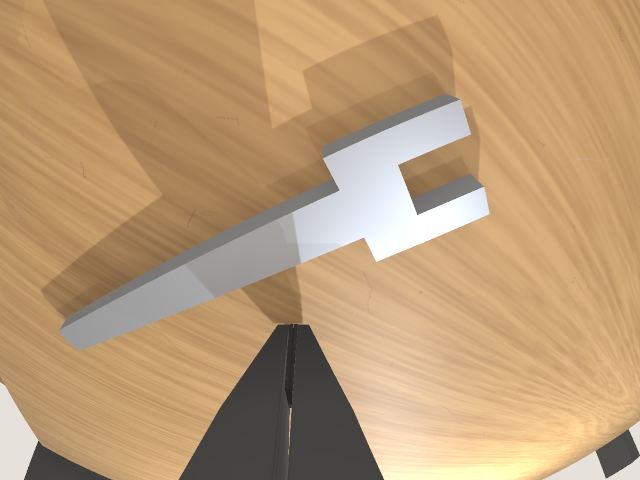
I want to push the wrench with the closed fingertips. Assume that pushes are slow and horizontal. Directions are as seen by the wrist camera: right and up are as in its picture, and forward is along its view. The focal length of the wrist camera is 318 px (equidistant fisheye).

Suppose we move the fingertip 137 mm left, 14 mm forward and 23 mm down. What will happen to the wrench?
It slides along with almost no turn.
